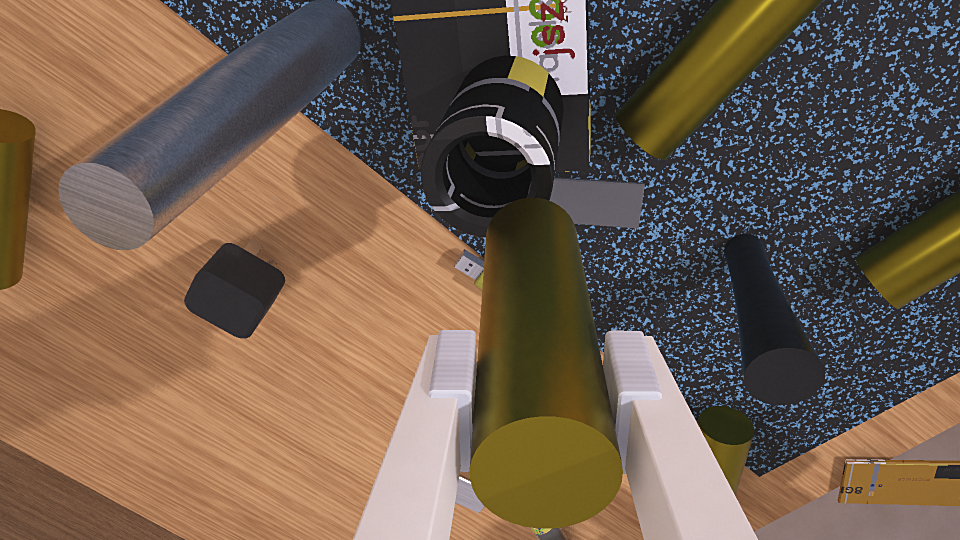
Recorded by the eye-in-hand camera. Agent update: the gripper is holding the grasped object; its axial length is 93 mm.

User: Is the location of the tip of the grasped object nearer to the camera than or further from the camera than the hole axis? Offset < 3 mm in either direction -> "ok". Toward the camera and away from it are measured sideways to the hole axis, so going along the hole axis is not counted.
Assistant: Further
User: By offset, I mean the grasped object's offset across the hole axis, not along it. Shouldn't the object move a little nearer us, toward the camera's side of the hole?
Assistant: Yes
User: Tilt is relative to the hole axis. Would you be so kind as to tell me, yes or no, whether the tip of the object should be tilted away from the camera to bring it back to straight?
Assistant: No
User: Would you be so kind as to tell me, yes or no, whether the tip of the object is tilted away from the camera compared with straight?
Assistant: Yes
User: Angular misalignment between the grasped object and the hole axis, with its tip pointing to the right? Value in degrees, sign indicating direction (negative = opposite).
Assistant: -5
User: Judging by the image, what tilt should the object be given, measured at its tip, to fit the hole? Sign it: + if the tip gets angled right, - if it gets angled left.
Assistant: 5°
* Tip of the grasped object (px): (531, 239)
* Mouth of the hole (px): (485, 180)
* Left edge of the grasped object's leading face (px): (487, 230)
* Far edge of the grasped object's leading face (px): (521, 278)
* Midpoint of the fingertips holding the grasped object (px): (539, 368)
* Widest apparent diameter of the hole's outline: 90 px
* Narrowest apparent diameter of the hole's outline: 81 px
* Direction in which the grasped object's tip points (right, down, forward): [0.04, -0.48, 0.88]
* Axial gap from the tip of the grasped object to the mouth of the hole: 13.8 mm
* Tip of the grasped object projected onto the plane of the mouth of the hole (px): (535, 217)
